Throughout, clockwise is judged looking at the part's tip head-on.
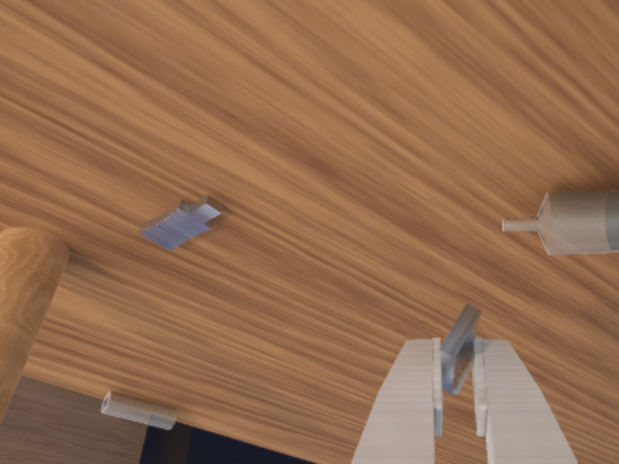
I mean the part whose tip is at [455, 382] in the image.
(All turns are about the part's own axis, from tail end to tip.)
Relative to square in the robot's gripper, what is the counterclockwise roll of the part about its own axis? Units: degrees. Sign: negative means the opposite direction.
30
